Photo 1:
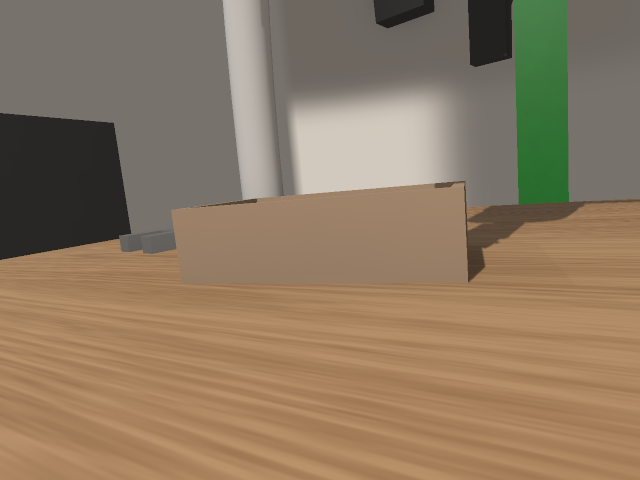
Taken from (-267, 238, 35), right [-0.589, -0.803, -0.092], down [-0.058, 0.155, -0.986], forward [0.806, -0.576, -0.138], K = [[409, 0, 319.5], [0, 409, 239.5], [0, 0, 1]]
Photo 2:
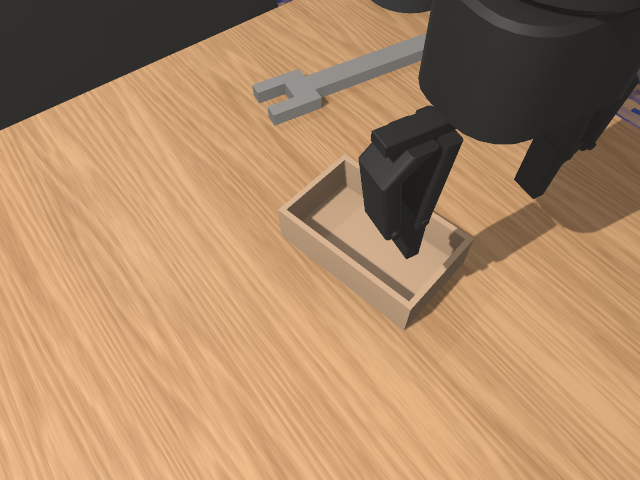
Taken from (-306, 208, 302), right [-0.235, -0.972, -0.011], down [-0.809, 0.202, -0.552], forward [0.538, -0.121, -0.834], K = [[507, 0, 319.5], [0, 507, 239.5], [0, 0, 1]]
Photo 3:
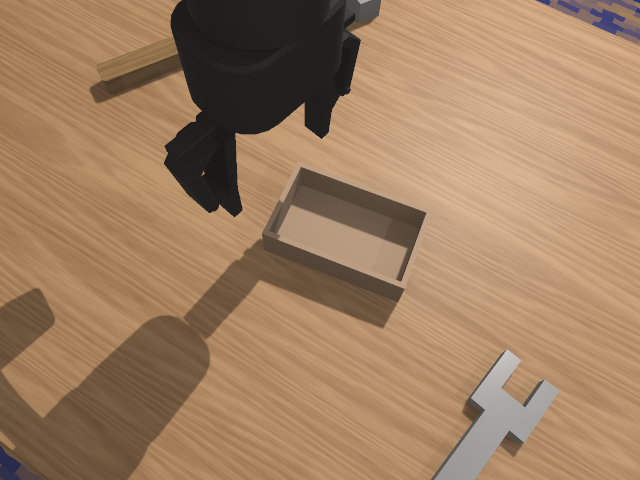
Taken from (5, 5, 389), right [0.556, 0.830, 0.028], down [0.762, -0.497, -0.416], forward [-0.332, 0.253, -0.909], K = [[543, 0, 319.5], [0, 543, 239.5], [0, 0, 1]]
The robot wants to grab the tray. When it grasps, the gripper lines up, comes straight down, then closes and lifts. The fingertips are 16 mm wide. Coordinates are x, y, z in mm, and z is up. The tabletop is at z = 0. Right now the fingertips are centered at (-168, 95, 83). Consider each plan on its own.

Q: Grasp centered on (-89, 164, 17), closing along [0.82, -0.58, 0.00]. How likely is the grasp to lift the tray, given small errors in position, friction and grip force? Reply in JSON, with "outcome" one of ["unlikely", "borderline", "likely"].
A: {"outcome": "unlikely"}

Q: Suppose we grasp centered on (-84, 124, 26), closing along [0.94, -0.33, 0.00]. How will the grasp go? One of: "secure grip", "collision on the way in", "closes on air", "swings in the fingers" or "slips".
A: slips

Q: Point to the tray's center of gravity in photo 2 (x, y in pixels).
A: (371, 240)

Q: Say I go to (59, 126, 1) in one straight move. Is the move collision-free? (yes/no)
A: no

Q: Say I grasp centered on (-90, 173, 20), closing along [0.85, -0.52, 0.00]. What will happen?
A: It slips out as the fingers close.

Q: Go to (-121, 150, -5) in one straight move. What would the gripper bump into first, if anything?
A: The tray

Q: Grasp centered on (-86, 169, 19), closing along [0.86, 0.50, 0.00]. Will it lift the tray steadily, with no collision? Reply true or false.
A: true

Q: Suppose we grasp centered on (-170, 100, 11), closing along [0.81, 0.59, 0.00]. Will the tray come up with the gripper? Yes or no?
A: Yes

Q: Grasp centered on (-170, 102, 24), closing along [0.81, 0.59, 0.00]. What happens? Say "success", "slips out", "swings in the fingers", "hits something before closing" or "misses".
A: success

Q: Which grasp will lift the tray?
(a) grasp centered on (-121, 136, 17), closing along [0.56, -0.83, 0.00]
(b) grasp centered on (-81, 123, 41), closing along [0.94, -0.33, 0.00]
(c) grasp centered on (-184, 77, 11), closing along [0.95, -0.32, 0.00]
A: (a)
